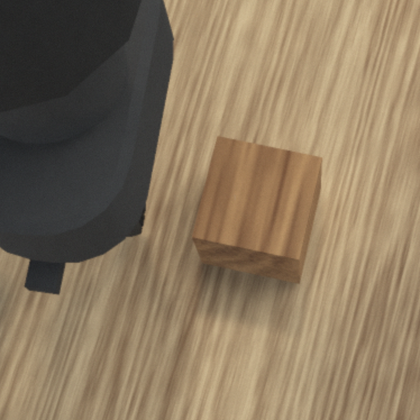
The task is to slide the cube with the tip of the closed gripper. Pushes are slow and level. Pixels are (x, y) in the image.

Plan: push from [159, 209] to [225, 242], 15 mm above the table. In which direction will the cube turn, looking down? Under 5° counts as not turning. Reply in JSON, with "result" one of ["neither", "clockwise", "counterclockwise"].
{"result": "counterclockwise"}
